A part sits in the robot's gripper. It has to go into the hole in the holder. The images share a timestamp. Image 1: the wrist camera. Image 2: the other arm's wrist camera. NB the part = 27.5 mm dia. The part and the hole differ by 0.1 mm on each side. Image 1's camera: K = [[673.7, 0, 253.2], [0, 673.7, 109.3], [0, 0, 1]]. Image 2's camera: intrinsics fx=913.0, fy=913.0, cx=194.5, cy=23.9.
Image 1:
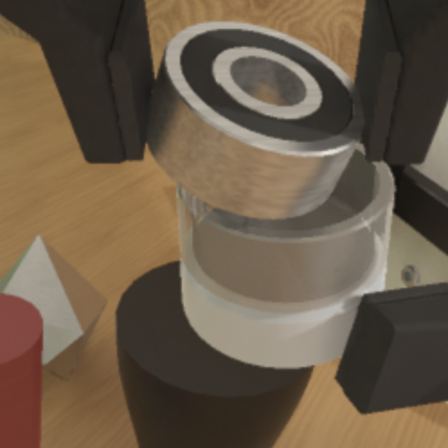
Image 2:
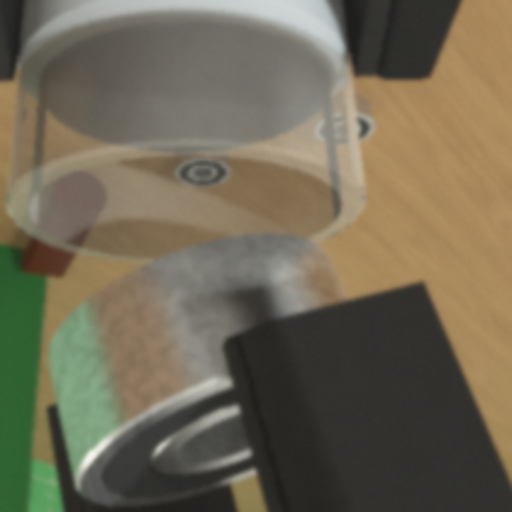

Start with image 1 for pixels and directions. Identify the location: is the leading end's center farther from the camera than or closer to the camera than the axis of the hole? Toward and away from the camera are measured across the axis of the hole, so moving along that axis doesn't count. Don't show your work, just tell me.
Closer

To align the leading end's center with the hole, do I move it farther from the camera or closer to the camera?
Farther

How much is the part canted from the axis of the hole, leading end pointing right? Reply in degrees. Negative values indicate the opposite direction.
-18

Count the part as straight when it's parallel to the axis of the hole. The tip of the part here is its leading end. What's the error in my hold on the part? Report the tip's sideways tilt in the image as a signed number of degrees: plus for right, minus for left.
-18°

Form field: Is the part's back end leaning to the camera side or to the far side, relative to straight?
The back end leans 10° to the camera side.
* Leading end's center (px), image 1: [242, 143]
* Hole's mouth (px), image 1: [284, 173]
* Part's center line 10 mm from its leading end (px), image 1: [266, 85]
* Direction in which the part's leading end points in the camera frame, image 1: [-0.31, 0.76, 0.56]
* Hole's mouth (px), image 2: [186, 215]
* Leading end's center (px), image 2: [194, 318]
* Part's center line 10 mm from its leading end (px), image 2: [231, 425]
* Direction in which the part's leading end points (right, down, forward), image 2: [-0.31, -0.70, 0.64]
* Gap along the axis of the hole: 7 mm
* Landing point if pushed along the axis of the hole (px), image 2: [193, 240]
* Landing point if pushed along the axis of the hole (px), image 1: [243, 188]
